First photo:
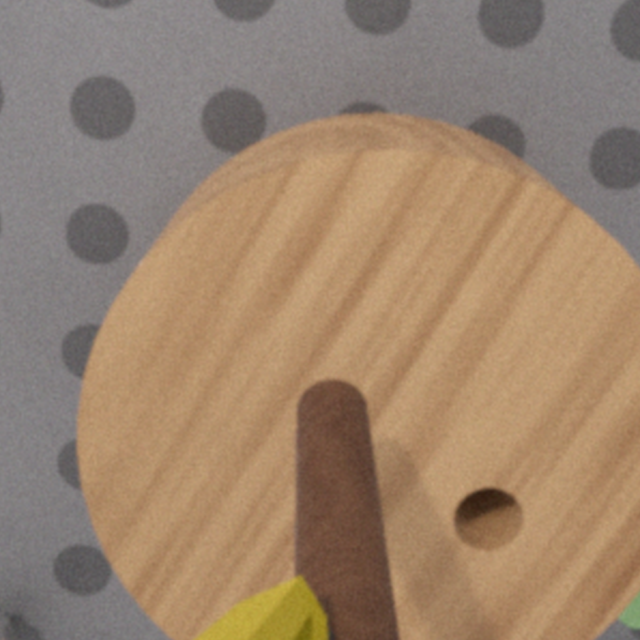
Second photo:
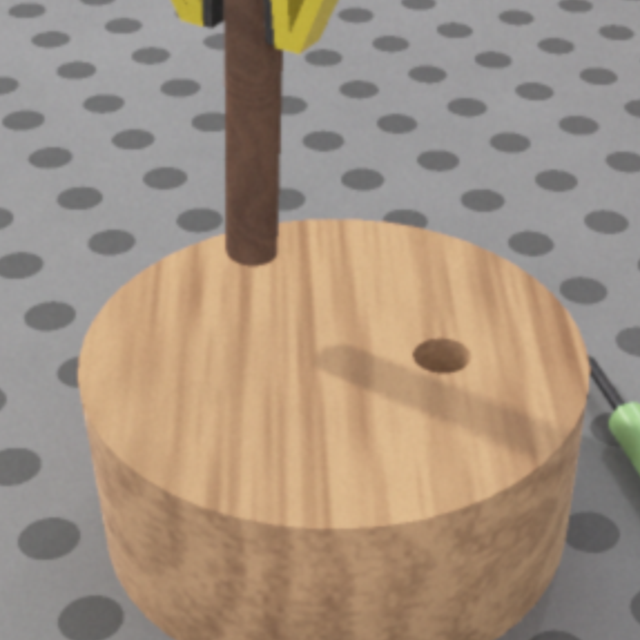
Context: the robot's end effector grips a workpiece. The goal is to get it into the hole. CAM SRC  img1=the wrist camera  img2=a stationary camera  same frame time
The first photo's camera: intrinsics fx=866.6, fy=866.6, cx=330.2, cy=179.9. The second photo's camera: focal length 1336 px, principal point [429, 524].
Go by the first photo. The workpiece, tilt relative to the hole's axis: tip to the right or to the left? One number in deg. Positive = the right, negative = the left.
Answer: -1
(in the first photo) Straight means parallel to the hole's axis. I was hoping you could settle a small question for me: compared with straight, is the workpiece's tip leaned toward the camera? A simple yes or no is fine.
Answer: Yes
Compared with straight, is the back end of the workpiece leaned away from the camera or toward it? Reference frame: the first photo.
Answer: Away from the camera
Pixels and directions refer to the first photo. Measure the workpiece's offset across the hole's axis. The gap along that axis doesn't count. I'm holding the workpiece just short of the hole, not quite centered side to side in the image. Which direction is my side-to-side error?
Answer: Leftward.
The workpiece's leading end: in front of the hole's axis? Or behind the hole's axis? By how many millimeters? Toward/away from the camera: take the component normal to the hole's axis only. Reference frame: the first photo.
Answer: 34.0 mm in front
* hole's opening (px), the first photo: [488, 519]
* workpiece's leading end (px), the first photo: [331, 411]
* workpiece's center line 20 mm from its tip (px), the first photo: [337, 497]
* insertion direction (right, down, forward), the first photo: [0.00, -0.21, 0.98]
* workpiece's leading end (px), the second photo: [251, 251]
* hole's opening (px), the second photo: [442, 355]
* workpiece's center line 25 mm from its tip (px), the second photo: [252, 139]
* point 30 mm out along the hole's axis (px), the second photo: [449, 229]
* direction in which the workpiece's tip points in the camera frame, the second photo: [-0.10, 0.69, 0.72]
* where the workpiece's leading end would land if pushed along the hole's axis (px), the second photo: [256, 325]
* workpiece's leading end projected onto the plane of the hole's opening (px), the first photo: [331, 359]
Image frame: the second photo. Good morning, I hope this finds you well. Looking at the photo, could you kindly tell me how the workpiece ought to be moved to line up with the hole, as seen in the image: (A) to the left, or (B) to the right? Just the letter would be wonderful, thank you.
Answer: B
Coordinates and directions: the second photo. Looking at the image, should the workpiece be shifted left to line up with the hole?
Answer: No
